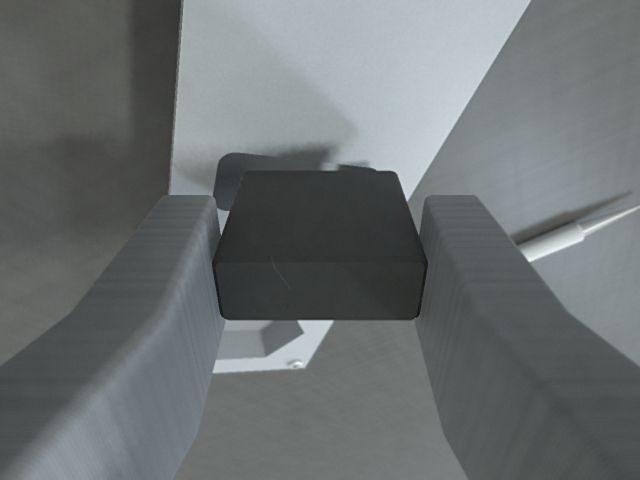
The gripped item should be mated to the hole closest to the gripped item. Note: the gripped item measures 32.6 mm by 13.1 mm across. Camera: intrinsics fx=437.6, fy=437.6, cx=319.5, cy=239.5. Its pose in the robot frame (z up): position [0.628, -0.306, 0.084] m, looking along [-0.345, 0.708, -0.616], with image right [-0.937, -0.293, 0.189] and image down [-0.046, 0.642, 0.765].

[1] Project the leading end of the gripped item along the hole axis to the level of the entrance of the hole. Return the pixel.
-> (315, 182)
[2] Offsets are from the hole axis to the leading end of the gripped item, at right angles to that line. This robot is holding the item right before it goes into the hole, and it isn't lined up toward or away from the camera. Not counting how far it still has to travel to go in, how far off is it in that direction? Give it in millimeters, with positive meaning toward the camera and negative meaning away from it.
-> +0.8 mm
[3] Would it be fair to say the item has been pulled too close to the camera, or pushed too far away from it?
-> pulled
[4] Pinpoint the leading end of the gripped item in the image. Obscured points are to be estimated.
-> (319, 197)
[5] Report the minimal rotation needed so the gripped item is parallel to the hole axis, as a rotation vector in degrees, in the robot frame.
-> [-14, -15, 0]
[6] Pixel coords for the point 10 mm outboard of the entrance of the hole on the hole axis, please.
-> (305, 222)
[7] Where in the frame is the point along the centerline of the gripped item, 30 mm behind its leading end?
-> (319, 286)
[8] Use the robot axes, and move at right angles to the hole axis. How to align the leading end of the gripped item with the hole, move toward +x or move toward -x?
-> +x
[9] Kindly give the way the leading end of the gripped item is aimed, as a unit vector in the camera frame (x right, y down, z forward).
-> [0.00, -0.55, 0.83]
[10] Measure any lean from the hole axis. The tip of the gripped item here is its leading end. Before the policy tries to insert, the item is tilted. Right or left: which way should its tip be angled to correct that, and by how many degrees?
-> Left, 8 degrees
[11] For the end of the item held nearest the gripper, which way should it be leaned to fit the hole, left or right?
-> right
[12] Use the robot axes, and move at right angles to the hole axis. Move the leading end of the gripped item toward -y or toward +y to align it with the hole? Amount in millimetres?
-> +y, 2.6 mm
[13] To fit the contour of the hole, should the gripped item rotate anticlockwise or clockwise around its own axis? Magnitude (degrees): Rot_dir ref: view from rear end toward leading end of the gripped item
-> Clockwise, 16°
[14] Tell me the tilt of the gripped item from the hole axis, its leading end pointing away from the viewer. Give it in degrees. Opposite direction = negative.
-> 19
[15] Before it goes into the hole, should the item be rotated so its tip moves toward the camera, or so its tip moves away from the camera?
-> It should be rotated so its tip moves toward the camera.
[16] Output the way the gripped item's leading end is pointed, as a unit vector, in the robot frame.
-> [-0.26, 0.24, -0.94]
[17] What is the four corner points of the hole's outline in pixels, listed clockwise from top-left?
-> (220, 150), (384, 169), (357, 219), (210, 209)
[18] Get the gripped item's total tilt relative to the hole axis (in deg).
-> 21°
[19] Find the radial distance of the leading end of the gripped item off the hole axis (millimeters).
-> 4.4 mm
